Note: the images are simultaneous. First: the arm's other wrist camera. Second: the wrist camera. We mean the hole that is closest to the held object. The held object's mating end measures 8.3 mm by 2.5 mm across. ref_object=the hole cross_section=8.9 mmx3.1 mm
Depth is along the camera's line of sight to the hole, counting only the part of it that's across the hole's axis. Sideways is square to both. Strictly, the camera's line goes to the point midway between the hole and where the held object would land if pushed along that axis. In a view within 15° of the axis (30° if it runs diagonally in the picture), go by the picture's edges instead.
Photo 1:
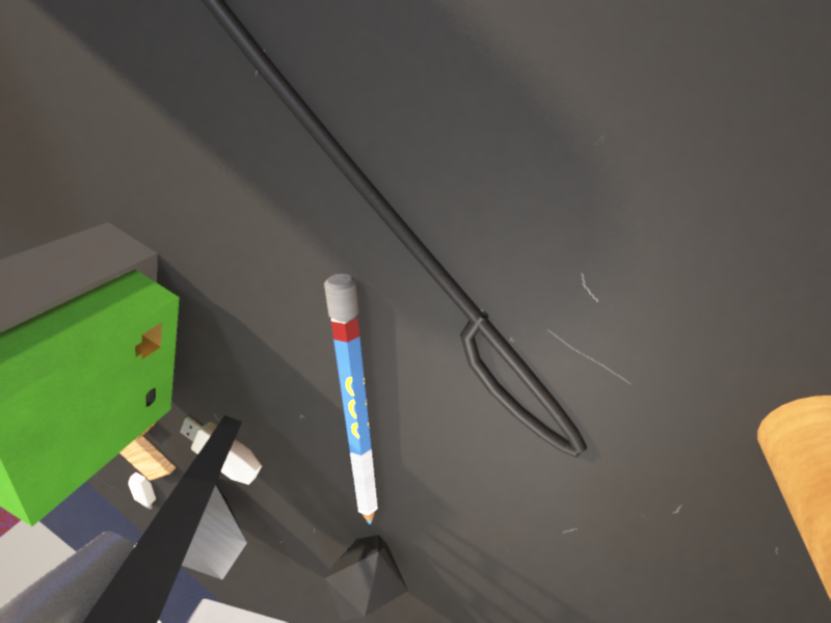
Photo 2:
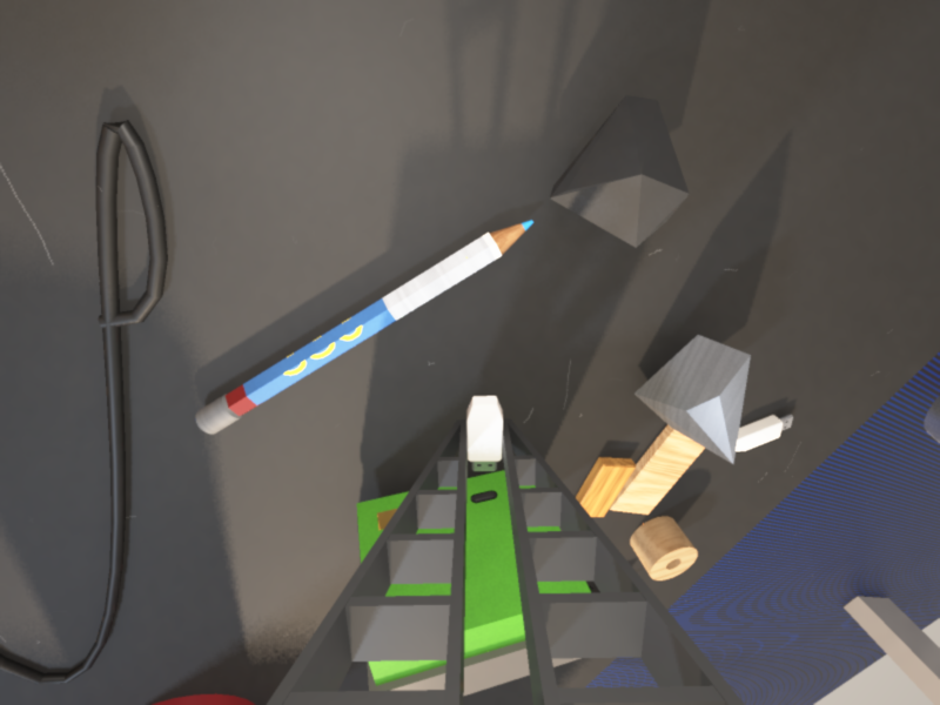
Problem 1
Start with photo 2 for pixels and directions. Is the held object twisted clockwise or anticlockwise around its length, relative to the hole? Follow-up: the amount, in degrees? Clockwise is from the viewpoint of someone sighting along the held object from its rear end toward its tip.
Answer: clockwise, 15°

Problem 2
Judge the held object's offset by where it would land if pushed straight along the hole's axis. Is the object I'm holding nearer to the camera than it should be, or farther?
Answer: It's nearer than it should be.

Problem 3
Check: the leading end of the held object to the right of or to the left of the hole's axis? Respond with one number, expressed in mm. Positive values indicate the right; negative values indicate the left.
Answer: 0.2

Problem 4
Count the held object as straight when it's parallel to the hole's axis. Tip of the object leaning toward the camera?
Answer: No

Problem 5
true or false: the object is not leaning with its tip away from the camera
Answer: false
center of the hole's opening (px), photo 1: (150, 397)
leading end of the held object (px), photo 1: (184, 423)
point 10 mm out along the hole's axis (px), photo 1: (174, 412)
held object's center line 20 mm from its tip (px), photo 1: (230, 456)
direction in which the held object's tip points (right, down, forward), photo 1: [-0.83, -0.56, 0.08]
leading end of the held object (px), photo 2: (484, 468)
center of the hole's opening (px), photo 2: (484, 496)
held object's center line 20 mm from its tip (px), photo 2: (484, 426)
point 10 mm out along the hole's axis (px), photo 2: (483, 477)
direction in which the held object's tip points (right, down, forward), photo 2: [0.01, 0.80, 0.60]
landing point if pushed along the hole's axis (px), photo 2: (484, 499)
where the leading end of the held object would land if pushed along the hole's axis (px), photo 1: (148, 399)

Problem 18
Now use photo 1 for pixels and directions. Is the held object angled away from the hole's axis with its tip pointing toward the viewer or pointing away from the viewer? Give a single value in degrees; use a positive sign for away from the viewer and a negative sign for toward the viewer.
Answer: 2

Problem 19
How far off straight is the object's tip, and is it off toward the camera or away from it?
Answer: 2°, away from the camera
